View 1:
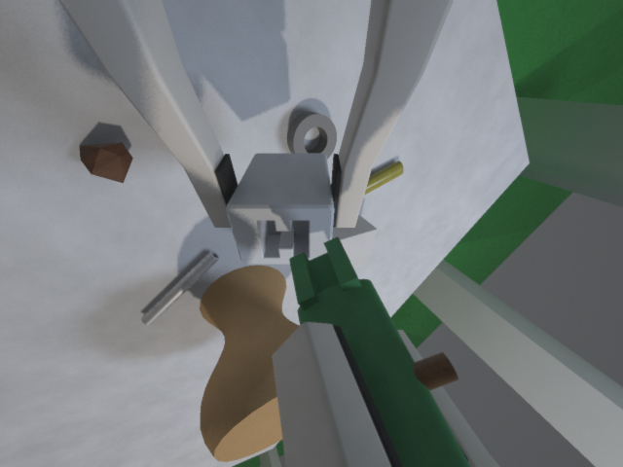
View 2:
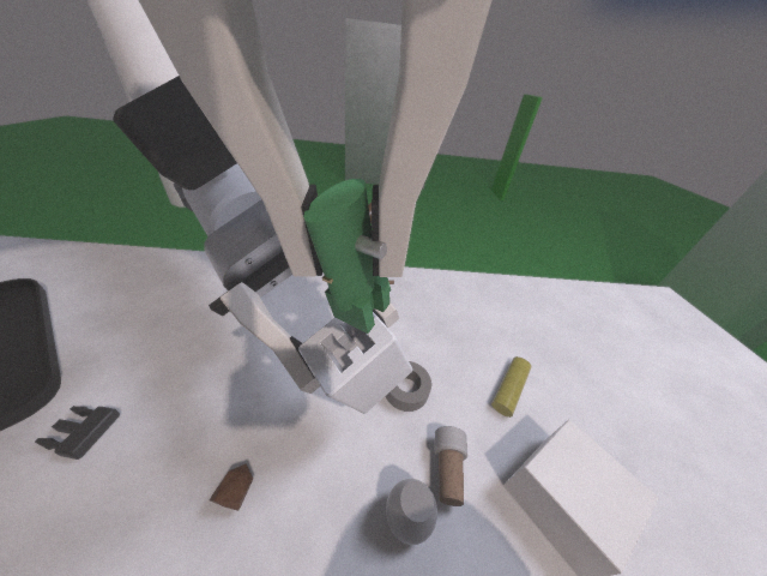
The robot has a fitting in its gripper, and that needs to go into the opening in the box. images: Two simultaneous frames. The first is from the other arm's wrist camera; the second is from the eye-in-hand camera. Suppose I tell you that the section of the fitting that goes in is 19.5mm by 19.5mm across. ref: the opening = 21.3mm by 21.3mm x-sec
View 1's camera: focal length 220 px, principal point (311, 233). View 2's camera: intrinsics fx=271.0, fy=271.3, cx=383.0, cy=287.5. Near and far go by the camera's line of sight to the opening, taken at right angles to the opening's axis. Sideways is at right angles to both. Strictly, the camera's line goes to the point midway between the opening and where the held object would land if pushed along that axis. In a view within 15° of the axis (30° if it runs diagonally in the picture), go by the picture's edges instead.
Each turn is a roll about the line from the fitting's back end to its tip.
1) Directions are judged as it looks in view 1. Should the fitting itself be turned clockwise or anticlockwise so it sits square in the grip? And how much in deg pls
31 degrees anticlockwise
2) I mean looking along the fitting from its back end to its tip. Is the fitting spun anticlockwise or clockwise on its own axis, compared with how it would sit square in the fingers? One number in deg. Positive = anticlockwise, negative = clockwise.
-31
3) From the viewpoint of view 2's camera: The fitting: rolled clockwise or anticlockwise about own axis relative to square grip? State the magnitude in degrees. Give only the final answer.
31 degrees clockwise
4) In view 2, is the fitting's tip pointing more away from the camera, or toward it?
away
